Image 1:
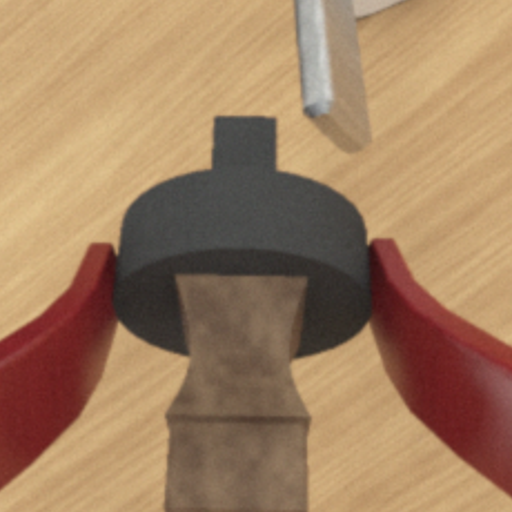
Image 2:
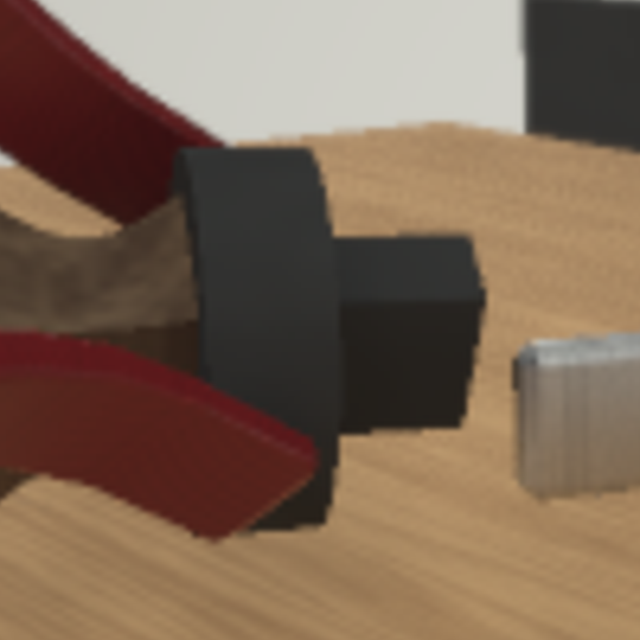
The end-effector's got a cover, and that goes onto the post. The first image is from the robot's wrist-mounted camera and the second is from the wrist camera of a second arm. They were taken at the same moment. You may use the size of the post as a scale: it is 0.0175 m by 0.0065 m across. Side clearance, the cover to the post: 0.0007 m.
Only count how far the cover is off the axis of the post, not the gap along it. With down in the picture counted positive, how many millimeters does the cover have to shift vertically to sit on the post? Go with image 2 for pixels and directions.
10.7 mm
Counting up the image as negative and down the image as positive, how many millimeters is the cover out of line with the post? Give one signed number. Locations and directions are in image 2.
-10.7 mm
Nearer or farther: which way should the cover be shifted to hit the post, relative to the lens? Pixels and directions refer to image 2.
Nearer
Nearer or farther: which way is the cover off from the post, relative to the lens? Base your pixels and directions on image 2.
Farther
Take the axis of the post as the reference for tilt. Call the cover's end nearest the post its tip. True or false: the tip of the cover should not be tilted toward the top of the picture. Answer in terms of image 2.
False
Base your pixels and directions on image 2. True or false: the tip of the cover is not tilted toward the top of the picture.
True
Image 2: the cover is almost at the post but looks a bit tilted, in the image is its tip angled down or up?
its tip is angled down.
